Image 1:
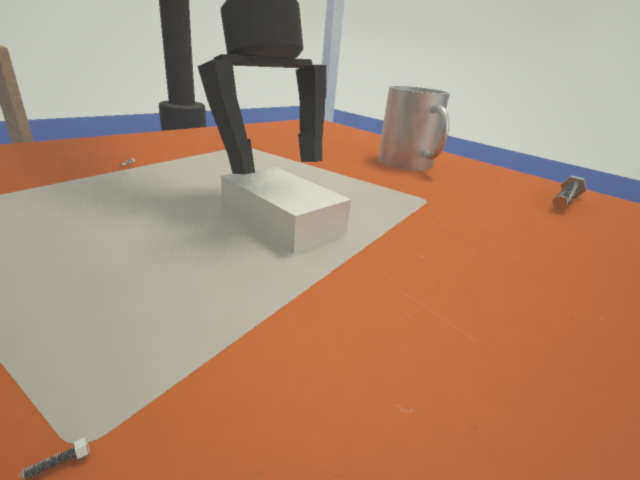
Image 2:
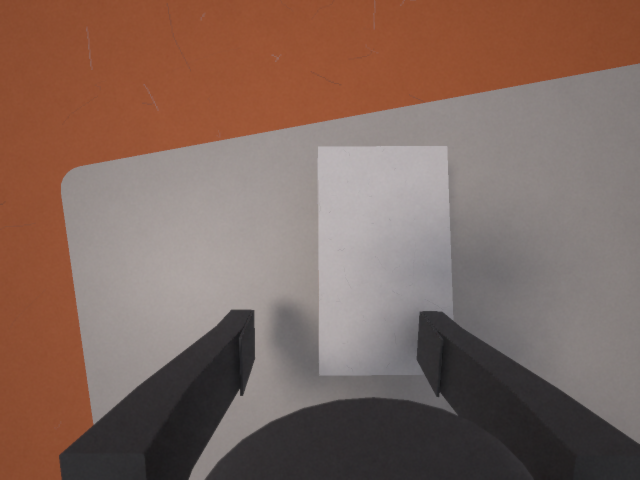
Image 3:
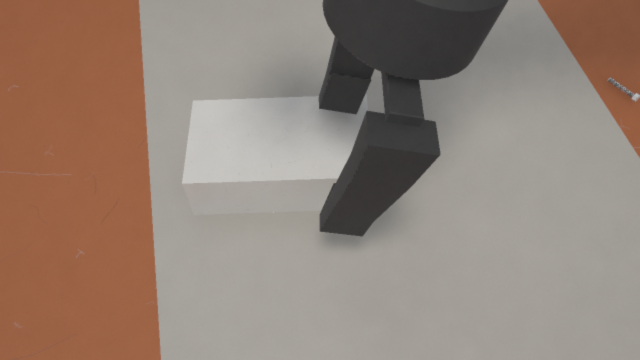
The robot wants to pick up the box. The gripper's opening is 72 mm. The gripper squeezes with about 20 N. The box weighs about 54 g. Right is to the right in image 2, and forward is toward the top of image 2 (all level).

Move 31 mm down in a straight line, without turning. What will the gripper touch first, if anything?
The box
